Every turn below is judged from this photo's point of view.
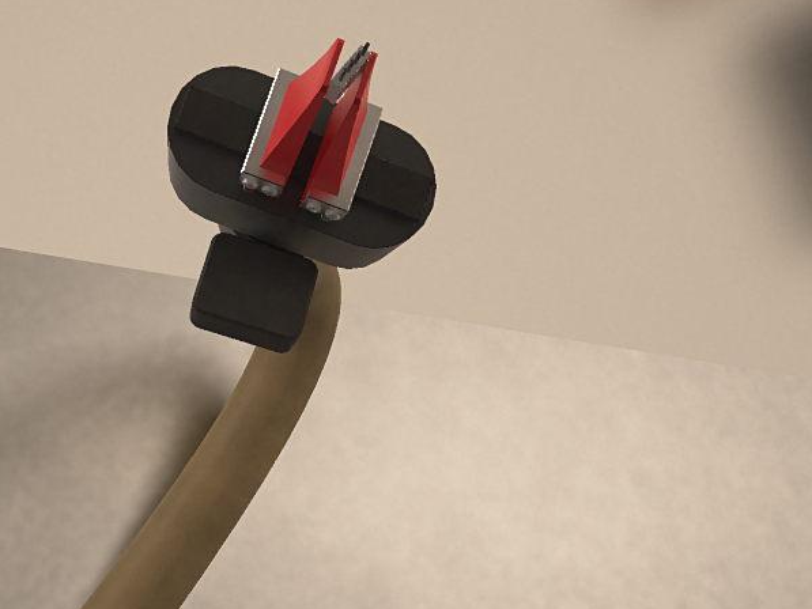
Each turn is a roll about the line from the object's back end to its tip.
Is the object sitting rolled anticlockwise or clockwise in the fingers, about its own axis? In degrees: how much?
Clockwise, 21°
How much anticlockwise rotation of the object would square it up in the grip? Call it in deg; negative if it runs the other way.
21
